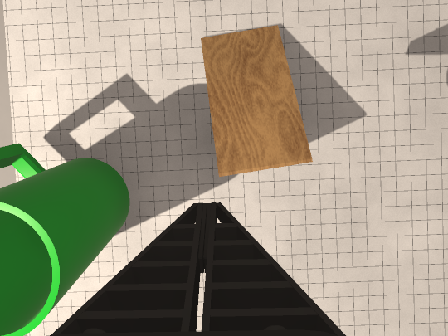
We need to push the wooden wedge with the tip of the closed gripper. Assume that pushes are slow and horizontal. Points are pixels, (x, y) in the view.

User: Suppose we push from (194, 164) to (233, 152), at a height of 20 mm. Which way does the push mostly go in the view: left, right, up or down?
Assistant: right

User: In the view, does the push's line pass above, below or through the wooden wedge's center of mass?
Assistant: Below it

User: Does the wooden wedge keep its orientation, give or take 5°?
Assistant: No
